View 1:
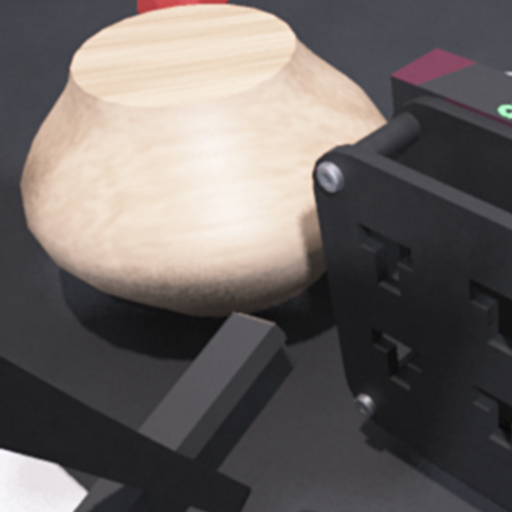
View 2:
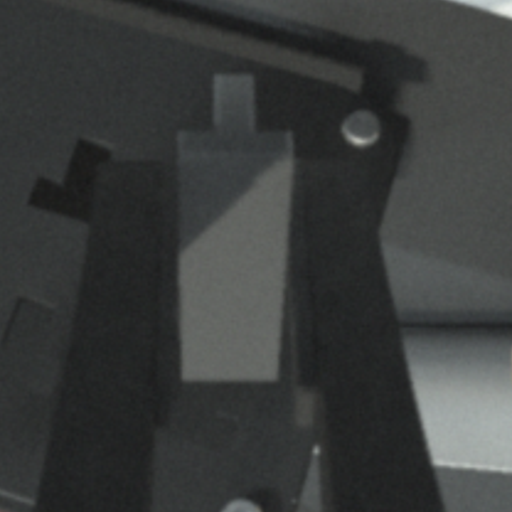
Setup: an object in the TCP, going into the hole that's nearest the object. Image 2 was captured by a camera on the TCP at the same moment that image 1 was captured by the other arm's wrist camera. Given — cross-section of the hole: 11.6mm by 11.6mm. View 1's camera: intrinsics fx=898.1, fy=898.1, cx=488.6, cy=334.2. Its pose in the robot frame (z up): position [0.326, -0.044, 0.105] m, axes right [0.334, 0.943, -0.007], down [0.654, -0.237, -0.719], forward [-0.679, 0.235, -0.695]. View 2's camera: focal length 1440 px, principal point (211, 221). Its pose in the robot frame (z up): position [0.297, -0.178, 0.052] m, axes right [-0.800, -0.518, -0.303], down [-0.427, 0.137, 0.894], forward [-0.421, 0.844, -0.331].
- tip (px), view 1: (274, 337)
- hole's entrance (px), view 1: (386, 263)
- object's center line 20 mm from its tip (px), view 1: (191, 444)
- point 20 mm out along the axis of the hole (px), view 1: (296, 331)
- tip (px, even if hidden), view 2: (229, 342)
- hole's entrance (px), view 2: (197, 395)
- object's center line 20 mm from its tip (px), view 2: (231, 232)
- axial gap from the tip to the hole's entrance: 21.7 mm
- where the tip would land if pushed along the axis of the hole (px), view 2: (227, 389)
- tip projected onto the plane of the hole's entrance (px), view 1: (372, 264)
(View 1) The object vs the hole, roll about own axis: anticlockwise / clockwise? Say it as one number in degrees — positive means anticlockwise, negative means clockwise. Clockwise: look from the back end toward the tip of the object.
18
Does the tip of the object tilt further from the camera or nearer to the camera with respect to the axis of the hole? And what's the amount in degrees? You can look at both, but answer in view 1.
nearer, 9°
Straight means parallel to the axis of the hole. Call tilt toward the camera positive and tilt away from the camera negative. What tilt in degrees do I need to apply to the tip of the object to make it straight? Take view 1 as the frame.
-9°
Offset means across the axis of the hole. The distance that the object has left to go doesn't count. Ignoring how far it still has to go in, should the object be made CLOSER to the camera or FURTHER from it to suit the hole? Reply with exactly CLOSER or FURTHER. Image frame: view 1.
CLOSER
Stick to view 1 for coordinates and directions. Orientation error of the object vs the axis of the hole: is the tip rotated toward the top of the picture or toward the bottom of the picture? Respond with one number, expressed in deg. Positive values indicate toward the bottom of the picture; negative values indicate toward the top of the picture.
-15
